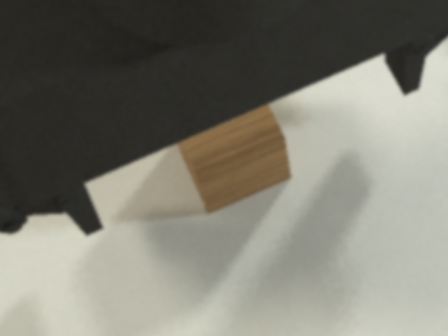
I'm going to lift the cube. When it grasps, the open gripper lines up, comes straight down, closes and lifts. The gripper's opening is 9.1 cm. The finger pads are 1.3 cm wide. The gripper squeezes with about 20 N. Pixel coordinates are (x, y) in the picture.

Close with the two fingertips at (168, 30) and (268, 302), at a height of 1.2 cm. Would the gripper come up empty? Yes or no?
No
